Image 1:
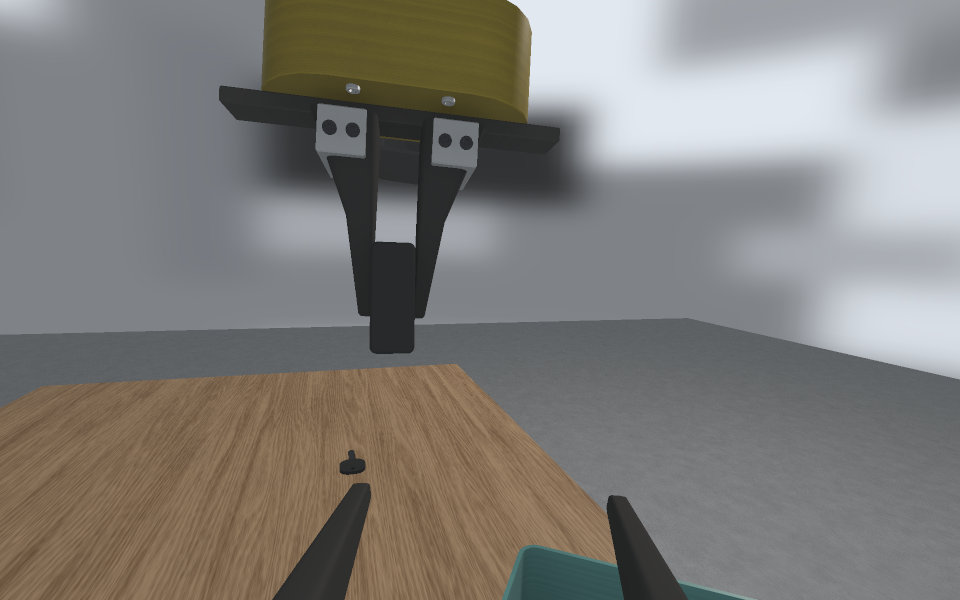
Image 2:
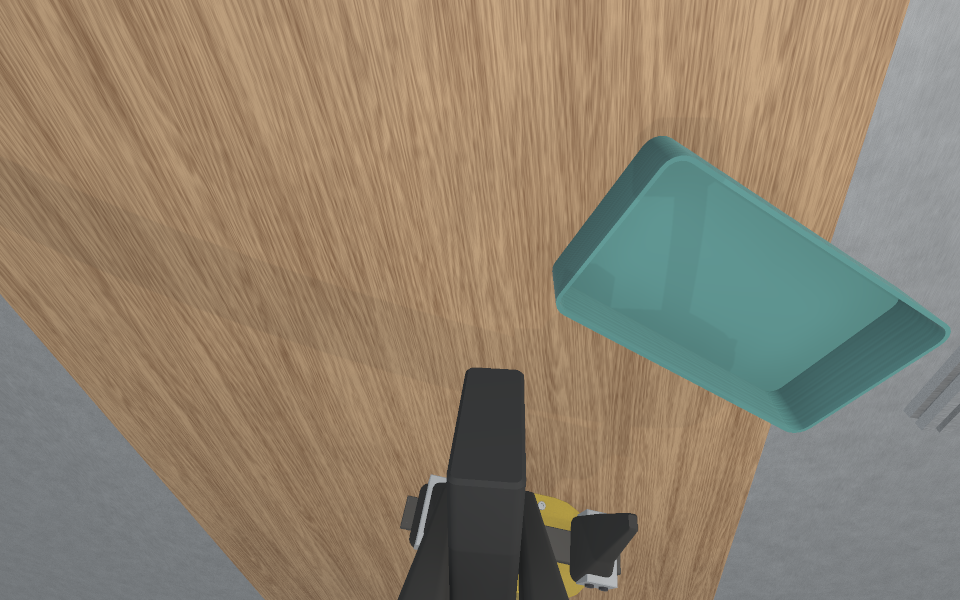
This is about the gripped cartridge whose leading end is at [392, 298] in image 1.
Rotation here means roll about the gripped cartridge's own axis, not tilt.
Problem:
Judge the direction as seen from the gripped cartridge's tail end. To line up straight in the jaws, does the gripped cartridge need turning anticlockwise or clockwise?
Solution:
anticlockwise

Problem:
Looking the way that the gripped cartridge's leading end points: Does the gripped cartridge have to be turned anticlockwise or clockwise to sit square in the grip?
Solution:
anticlockwise
